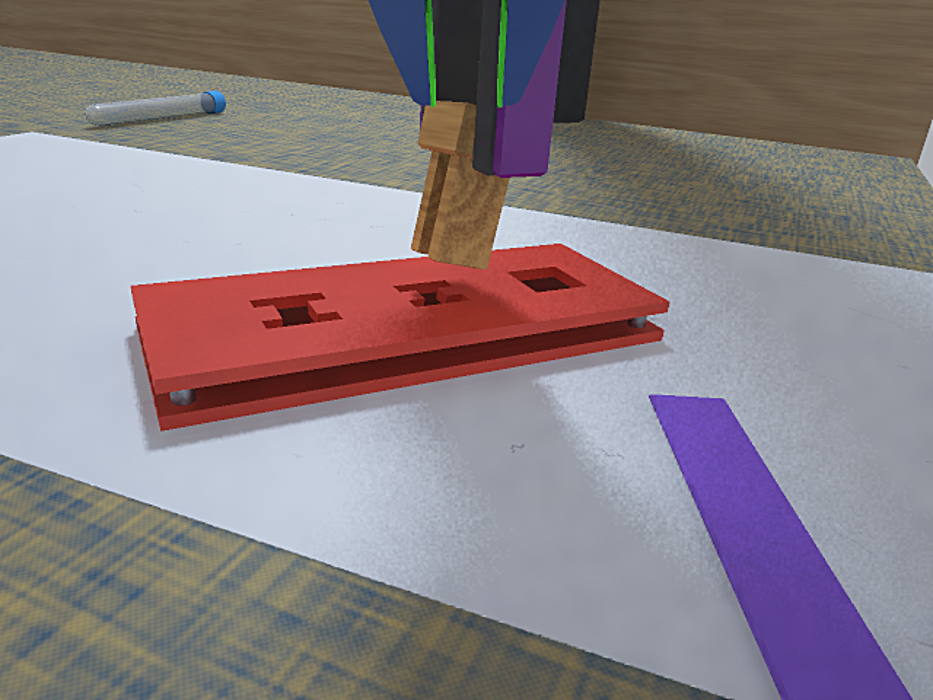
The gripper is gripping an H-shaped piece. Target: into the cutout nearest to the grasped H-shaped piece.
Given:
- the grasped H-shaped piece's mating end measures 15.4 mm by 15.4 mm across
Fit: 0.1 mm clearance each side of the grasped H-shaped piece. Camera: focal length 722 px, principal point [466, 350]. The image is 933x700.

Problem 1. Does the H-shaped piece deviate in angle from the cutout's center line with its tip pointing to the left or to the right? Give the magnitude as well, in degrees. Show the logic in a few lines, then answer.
Tip at [448, 259]
20 mm back along its center line: [465, 184]
If it were straight, that would be at [452, 184]
The difference has a component of 13.9 px to the right
At about 3.94 px/mm, that's 13.9 / 3.94 = 3.5 mm
Its top leans asin(3.5 / 20) = 10° that way, so its tip points to the left
Answer: Left, 10°
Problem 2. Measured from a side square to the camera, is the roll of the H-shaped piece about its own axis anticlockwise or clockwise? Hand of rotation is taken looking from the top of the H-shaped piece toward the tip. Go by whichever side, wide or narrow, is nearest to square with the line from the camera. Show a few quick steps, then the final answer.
Across its tip, its midline runs from [422, 255] to [472, 264]
Square to the camera, that would run from [419, 253] to [476, 266]
So it's rolled about 29° anticlockwise
Answer: Anticlockwise
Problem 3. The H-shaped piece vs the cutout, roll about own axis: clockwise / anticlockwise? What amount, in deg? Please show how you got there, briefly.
Across its tip, its midline runs from [422, 255] to [472, 264]
Matched to the cutout, that would run from [422, 255] to [472, 264]
So it's rolled about 0°
Answer: 0°
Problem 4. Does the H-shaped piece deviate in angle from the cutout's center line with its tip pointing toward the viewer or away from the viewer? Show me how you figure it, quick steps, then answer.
If it were straight, the H-shaped piece would be seen about 71° from end-on
It's seen about 84° from end-on
Its top leans 84 - 71 = 13° away from the viewer, so its tip points toward the viewer
Answer: Toward
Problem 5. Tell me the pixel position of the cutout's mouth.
[431, 293]
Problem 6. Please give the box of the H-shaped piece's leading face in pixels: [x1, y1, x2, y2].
[411, 249, 485, 270]
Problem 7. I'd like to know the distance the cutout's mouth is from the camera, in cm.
19.4 cm
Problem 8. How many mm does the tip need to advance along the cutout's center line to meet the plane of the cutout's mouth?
9.2 mm
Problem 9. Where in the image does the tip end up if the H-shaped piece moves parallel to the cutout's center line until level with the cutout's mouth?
[446, 292]
